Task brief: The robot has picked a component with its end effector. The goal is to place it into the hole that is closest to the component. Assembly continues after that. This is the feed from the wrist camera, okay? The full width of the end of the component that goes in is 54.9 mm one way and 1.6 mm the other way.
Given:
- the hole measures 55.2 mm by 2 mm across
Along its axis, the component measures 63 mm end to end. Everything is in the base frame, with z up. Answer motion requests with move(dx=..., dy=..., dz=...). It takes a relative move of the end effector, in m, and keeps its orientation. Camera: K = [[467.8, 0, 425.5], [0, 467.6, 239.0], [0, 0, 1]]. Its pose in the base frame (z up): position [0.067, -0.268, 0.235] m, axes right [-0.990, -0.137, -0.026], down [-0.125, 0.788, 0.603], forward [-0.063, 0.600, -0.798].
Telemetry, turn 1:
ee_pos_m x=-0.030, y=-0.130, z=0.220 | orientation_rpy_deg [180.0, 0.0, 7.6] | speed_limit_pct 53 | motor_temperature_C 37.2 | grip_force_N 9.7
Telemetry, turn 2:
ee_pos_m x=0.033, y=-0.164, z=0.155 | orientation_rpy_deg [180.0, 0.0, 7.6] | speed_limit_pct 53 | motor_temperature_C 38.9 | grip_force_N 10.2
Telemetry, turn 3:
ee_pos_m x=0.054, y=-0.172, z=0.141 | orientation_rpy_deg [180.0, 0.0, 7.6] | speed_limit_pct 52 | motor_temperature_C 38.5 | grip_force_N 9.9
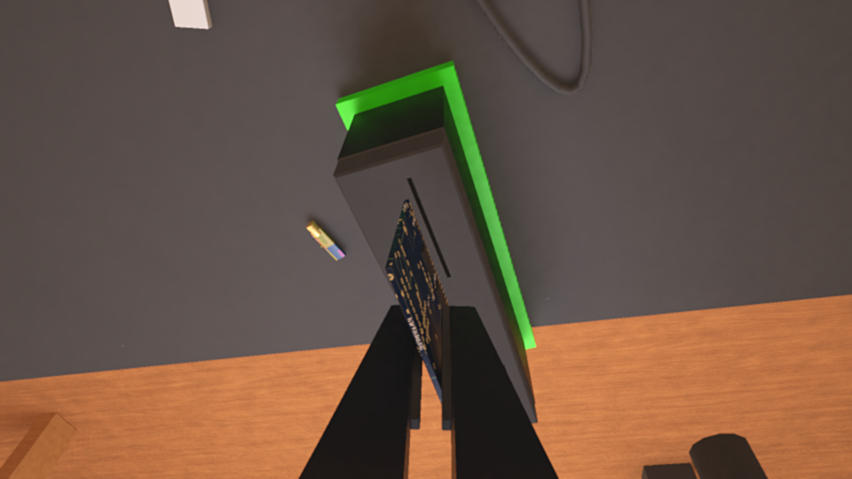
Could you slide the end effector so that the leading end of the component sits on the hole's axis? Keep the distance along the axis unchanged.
move(dx=0.000, dy=0.007, dz=0.000)

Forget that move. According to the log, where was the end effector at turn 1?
x=-0.030, y=-0.130, z=0.220

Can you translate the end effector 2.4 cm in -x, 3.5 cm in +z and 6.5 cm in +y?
move(dx=-0.024, dy=0.065, dz=0.035)
